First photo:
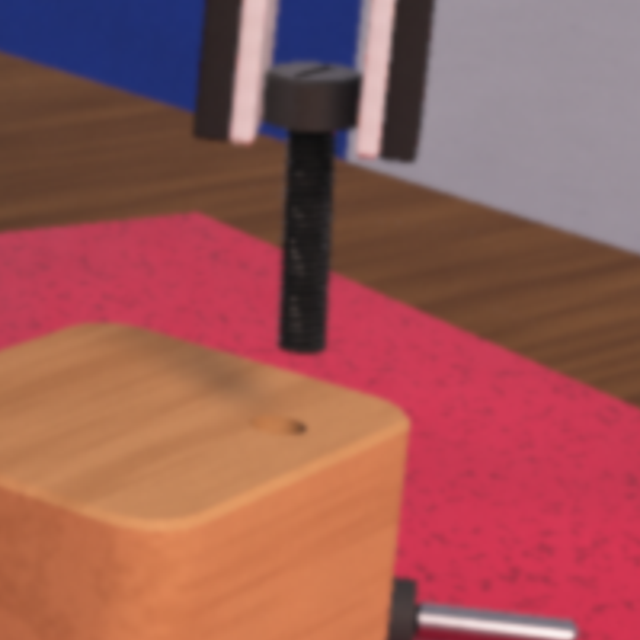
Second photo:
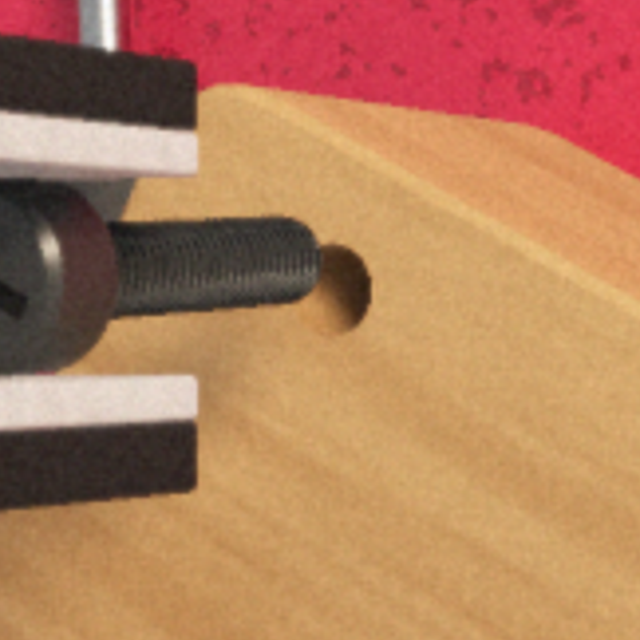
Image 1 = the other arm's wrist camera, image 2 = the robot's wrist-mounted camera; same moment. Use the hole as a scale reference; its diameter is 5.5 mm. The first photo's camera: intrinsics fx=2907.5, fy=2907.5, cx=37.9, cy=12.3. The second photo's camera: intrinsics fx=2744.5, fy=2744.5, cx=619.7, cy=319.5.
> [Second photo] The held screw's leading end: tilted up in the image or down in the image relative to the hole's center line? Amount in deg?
Up, 3°
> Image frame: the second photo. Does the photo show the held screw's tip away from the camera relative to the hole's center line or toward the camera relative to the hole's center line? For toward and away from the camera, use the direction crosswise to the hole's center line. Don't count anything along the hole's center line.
Toward
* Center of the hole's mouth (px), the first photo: [278, 425]
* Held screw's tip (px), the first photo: [301, 348]
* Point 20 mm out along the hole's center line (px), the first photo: [298, 226]
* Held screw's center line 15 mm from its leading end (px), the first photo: [308, 194]
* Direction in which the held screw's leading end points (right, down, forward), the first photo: [-0.03, 0.98, 0.17]
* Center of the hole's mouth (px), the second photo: [331, 290]
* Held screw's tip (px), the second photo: [287, 259]
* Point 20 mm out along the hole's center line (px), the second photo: [133, 286]
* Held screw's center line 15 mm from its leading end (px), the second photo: [125, 269]
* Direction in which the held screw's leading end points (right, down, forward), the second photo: [0.44, -0.05, 0.90]
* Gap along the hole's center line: 8.8 mm
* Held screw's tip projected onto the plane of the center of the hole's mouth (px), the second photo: [367, 262]
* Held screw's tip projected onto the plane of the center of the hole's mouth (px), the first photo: [292, 435]
